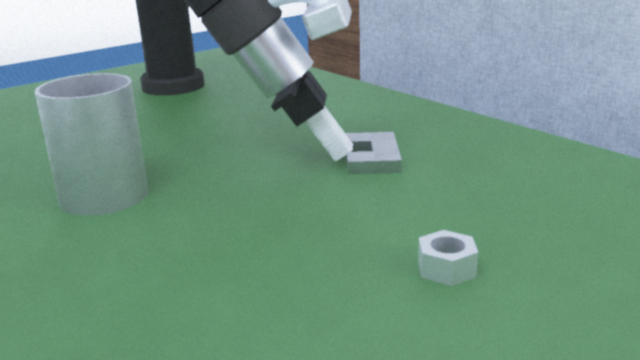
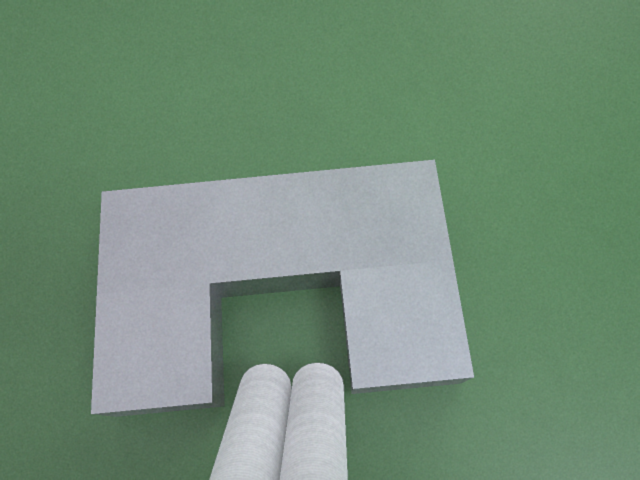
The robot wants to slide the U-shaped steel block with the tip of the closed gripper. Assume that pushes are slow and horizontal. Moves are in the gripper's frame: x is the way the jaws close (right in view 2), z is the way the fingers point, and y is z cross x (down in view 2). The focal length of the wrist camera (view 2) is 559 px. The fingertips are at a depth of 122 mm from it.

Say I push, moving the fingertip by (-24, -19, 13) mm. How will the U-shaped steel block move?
It slides, and turns clockwise by about 25° (seen from above).
